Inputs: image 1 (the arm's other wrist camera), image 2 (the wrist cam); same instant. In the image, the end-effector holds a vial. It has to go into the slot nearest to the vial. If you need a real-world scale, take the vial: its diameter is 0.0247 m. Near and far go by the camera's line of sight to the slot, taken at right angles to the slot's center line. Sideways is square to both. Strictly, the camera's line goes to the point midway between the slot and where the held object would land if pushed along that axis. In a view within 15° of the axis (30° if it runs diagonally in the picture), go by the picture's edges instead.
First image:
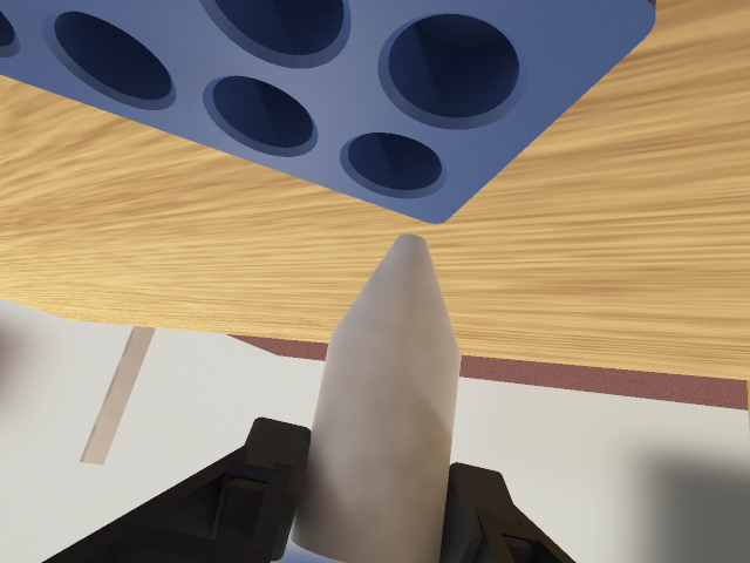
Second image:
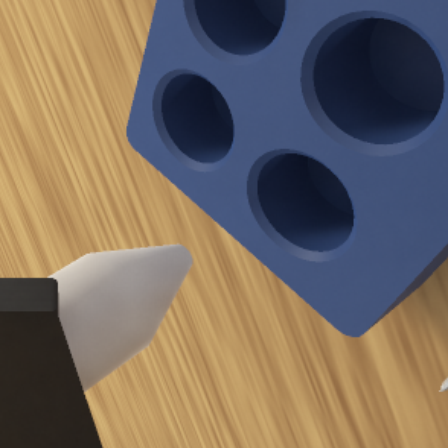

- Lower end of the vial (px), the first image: (411, 241)
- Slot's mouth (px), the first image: (450, 79)
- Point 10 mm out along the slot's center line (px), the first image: (442, 116)
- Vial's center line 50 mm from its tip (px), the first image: (370, 508)
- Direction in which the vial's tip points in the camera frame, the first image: [0.16, -0.93, 0.32]
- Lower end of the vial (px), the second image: (183, 255)
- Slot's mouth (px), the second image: (297, 206)
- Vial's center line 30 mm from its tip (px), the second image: (87, 318)
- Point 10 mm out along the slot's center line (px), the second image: (273, 221)
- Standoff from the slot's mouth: 37.5 mm
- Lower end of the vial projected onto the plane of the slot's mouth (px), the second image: (281, 195)
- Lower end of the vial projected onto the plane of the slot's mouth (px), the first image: (442, 95)
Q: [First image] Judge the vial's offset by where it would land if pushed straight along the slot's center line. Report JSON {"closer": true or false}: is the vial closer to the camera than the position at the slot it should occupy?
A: {"closer": false}
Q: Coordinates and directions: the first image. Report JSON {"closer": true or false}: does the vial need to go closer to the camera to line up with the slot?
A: {"closer": true}
